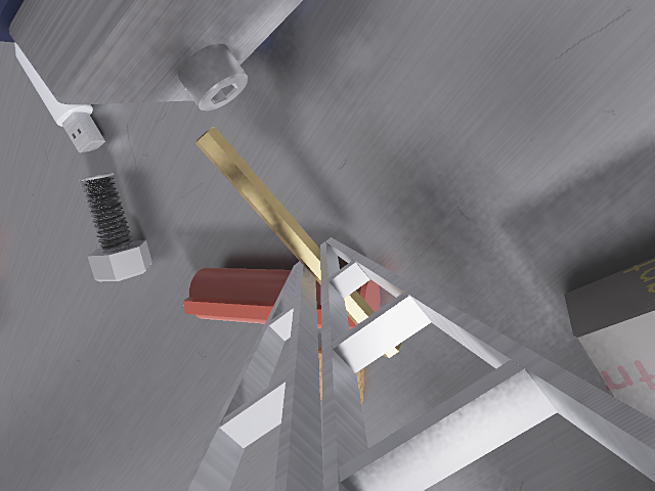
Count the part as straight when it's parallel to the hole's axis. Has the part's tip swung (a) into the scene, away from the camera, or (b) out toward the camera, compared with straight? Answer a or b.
b
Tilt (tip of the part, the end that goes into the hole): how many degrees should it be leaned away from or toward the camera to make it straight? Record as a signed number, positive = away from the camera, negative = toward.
11°
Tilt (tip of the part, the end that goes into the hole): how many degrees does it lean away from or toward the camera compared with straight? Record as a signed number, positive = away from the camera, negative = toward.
-11°
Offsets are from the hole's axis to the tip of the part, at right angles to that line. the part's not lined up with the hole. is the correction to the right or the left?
to the right
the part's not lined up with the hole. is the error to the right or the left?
to the left
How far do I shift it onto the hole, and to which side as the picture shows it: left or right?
8.8 mm to the right
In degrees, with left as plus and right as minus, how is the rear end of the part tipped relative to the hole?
-6°
